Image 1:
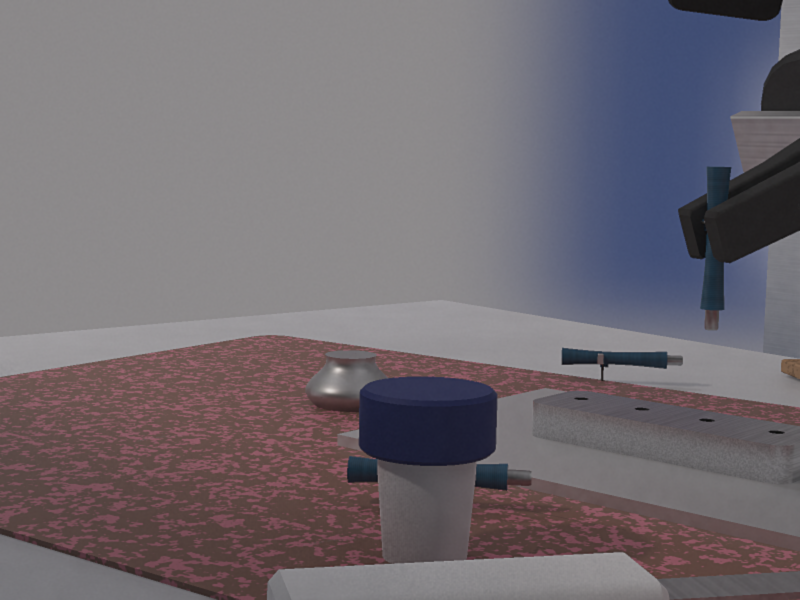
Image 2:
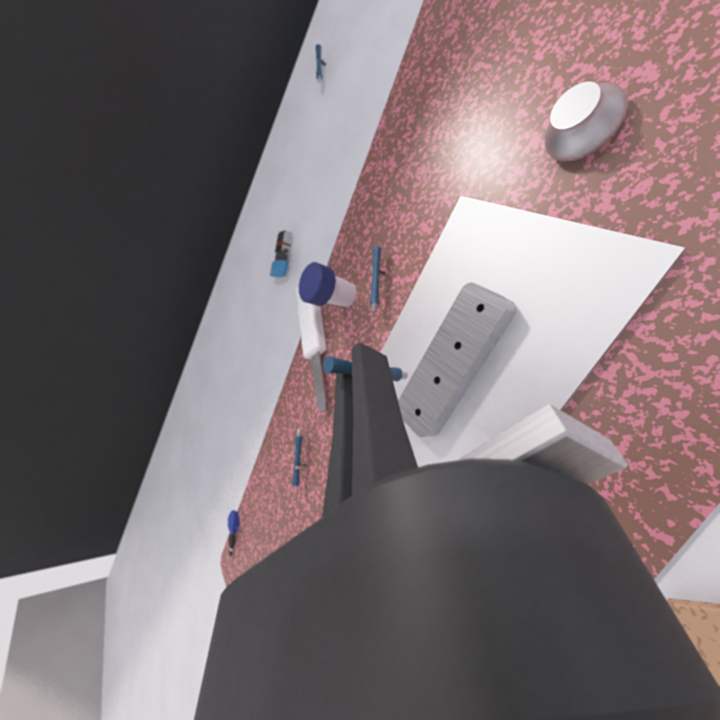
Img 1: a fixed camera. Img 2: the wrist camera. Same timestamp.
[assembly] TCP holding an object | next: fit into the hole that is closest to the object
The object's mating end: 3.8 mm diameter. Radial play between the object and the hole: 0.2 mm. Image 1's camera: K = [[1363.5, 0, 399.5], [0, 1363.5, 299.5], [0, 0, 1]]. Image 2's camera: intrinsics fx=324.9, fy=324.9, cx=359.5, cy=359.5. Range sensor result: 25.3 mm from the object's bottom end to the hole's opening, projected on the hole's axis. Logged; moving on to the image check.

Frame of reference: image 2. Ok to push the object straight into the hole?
Yes. It's lined up and straight, so guide it straight in.
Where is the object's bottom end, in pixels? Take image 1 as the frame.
(711, 329)
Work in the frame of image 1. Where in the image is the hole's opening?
(706, 420)
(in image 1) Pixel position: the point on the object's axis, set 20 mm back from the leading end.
(714, 257)
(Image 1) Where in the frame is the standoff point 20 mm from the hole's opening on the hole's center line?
(710, 348)
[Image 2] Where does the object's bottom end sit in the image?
(405, 375)
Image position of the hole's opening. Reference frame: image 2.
(437, 380)
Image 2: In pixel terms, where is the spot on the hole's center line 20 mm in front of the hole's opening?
(412, 376)
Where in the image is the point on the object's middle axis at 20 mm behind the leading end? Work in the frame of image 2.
(374, 371)
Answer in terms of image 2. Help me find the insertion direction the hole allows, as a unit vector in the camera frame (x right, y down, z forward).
[0.74, 0.12, 0.66]
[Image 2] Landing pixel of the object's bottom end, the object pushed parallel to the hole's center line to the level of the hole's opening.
(437, 380)
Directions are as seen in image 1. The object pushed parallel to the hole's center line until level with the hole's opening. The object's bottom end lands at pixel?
(706, 420)
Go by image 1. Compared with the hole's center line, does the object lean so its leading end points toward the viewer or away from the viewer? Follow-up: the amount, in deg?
0°
